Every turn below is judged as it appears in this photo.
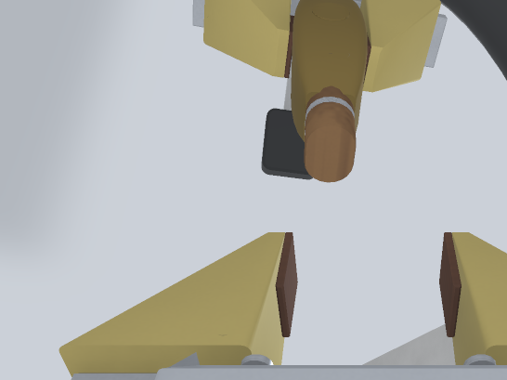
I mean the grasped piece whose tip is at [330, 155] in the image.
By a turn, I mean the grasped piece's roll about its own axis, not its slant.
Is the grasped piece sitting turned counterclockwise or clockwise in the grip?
counterclockwise
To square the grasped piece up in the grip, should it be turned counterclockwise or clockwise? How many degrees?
clockwise, 5.5 deg
